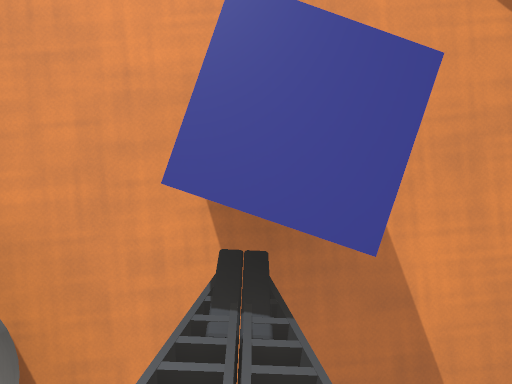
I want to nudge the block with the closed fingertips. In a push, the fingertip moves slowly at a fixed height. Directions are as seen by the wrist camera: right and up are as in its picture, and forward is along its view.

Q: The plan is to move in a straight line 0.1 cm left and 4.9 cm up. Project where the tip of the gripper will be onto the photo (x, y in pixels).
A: (239, 123)

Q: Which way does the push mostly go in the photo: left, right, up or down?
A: up

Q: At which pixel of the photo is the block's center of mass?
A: (285, 142)

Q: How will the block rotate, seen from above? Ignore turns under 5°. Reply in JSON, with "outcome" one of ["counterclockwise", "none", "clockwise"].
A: {"outcome": "clockwise"}

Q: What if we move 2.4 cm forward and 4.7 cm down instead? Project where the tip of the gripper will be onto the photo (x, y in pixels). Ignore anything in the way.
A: (245, 381)

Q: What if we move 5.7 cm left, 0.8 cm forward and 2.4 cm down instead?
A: (77, 339)

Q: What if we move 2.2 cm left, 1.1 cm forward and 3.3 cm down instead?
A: (182, 360)

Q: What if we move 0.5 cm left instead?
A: (228, 274)

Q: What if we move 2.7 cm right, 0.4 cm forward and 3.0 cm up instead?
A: (325, 181)
